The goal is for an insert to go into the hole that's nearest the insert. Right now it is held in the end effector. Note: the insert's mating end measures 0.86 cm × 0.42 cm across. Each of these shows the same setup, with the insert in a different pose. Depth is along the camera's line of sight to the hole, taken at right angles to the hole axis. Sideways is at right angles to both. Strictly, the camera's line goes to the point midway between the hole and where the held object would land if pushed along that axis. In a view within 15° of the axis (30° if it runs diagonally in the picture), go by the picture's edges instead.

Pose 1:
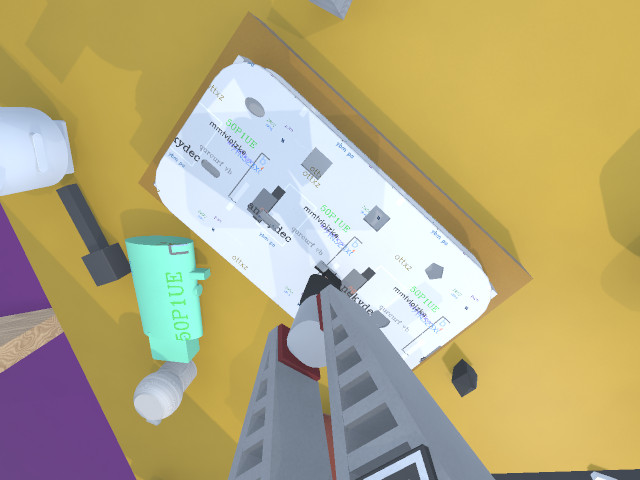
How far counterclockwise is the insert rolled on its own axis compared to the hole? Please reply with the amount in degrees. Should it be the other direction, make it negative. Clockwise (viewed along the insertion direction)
-1.7
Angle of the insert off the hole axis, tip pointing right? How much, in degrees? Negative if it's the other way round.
-2.7
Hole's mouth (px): (325, 270)
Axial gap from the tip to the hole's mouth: 0.8 mm

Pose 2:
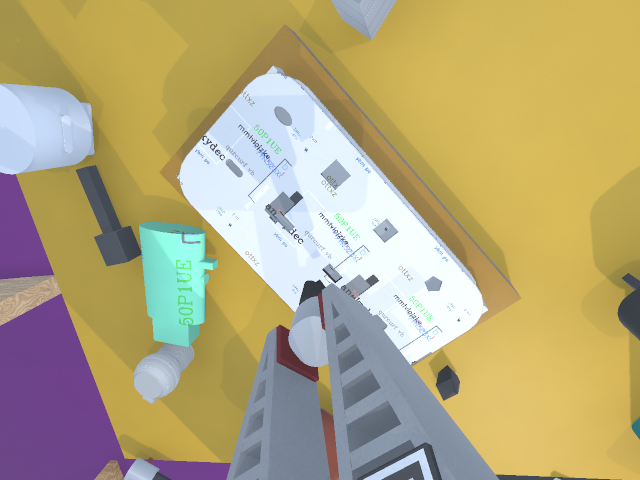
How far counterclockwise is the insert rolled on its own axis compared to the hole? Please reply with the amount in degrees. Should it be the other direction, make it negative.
-5.9
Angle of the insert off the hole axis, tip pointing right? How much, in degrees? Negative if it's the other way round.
-5.2
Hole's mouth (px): (332, 273)
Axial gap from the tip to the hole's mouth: 12.8 mm

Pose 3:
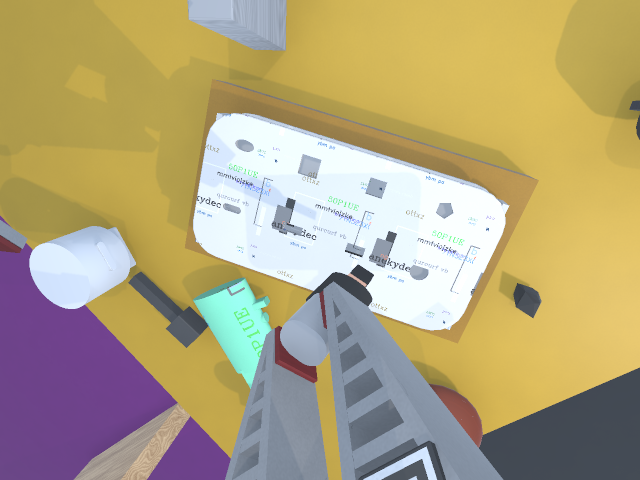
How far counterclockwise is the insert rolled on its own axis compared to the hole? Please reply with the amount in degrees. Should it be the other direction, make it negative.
-8.8
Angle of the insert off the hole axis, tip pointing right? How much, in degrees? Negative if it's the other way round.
15.4
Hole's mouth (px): (355, 250)
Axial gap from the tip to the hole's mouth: 28.9 mm

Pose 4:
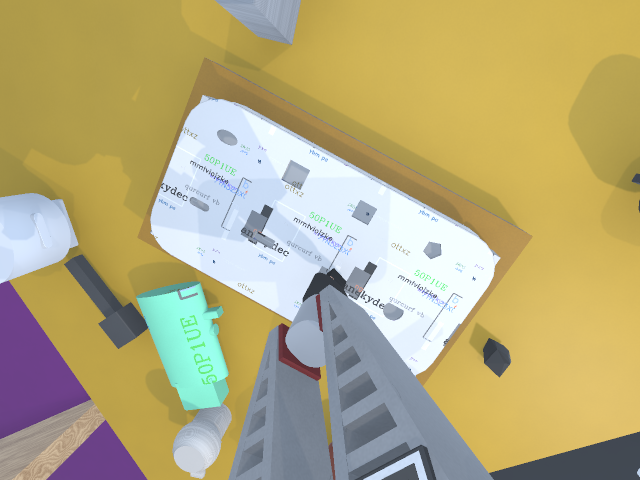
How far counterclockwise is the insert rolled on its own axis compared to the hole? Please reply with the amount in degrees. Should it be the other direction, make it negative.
-19.7
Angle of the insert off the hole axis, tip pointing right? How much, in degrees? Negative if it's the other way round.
0.8
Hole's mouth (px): (328, 275)
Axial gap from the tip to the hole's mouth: 2.8 mm

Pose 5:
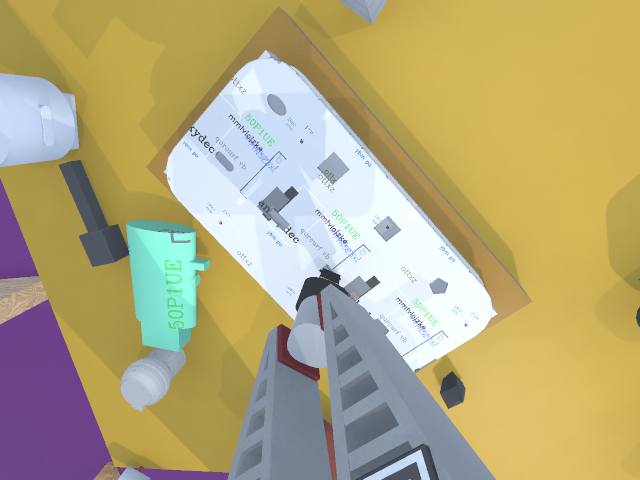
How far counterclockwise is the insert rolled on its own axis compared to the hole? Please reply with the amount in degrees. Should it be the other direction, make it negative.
24.4
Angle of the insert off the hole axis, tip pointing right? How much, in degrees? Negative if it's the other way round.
-4.1
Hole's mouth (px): (330, 274)
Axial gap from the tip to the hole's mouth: 0.4 mm

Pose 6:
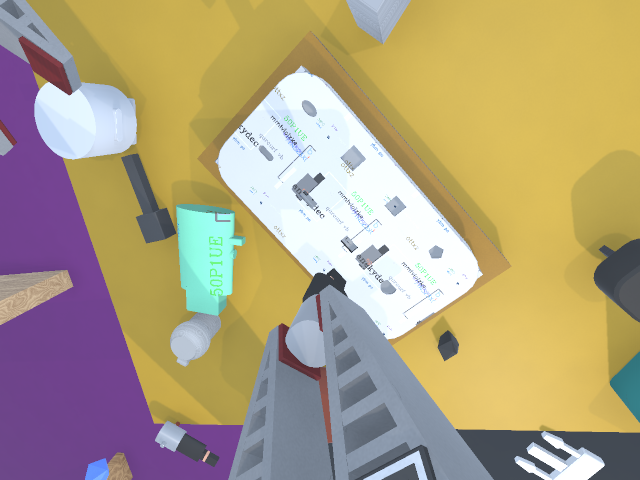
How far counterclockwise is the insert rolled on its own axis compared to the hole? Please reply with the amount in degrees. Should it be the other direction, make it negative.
0.0
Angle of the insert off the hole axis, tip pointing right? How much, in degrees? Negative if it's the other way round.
0.0
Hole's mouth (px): (349, 244)
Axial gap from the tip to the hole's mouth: 46.9 mm

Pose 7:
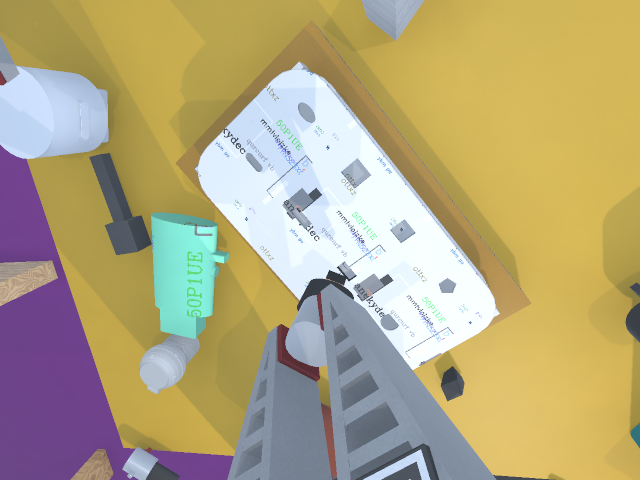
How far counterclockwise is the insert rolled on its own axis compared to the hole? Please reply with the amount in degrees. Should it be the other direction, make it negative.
30.3
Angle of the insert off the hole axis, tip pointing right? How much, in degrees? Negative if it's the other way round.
0.0
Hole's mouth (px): (346, 271)
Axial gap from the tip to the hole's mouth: 14.5 mm
